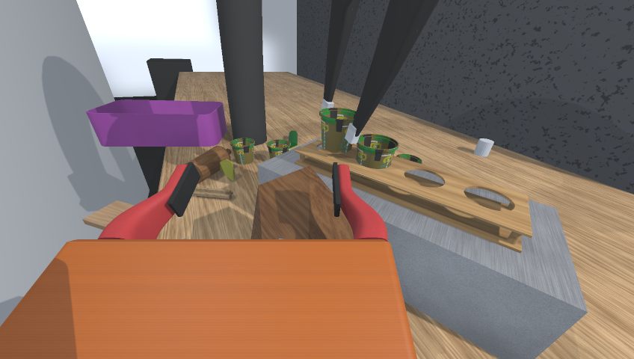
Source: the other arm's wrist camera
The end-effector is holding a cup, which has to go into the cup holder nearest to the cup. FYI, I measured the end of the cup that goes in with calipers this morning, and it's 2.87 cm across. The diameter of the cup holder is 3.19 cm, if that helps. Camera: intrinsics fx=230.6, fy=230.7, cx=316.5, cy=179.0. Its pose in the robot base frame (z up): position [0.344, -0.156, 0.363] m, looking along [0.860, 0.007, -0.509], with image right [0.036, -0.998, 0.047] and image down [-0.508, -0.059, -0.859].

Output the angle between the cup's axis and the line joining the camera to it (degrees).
67 deg

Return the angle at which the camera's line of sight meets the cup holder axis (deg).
67 deg

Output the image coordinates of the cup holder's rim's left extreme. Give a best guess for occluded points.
x=316, y=146

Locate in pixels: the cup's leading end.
x=336, y=146

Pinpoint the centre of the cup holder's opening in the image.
x=332, y=147

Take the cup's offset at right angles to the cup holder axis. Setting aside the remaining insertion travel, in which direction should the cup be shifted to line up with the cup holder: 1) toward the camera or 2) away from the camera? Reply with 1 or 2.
2

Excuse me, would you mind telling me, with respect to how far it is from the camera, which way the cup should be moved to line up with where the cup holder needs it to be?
Farther from the camera

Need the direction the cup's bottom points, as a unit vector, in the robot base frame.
[0.02, 0.01, -1.00]

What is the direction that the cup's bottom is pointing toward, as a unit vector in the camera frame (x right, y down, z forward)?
[-0.06, 0.85, 0.53]

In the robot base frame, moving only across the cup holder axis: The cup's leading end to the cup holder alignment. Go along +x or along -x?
+x

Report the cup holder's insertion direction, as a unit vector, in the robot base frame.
[0.00, 0.00, -1.00]

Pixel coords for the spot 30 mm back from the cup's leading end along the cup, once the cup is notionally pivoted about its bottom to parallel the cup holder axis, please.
x=339, y=115

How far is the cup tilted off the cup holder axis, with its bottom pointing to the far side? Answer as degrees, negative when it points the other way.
1

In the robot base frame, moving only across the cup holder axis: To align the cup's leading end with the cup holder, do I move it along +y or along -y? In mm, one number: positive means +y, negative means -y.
3.7

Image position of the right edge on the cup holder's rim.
x=347, y=149

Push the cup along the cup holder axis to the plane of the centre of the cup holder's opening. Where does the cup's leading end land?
x=336, y=152

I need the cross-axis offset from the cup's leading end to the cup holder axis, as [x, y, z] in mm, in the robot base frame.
[11.1, 3.7, 0.0]
